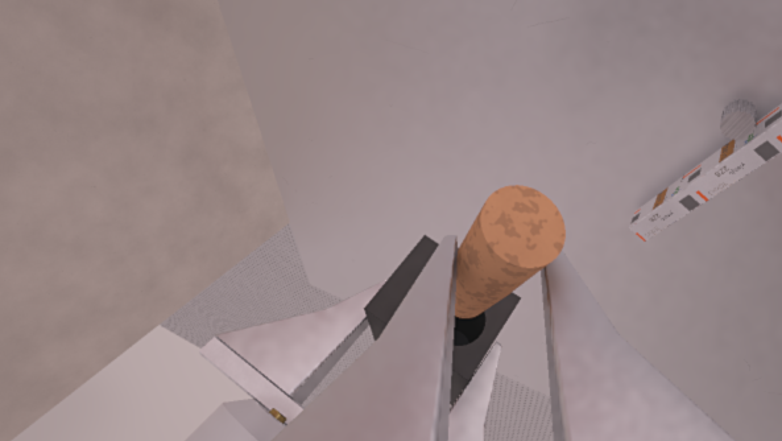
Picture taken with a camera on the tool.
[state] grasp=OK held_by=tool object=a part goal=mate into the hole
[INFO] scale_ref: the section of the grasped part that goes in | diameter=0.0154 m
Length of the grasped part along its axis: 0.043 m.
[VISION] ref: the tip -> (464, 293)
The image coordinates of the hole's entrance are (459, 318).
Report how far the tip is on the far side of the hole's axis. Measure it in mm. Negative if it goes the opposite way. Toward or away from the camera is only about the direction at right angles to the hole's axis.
+1.8
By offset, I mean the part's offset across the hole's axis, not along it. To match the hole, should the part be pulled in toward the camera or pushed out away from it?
Pulled in
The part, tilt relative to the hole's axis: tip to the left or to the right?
Left
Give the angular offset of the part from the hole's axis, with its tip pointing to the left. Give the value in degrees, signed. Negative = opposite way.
+9
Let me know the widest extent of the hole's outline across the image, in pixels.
54
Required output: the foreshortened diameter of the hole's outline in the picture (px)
53
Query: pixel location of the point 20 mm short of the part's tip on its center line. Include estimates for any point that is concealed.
(486, 267)
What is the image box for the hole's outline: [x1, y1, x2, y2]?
[431, 293, 485, 345]
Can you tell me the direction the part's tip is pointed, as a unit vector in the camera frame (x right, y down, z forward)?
[-0.31, 0.41, 0.86]
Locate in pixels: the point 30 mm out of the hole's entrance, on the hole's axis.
(469, 284)
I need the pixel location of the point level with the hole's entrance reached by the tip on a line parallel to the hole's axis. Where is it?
(459, 312)
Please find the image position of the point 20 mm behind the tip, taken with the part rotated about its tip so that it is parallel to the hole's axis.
(473, 264)
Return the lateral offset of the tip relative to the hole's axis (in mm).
1.8
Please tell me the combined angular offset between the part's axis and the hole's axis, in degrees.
9
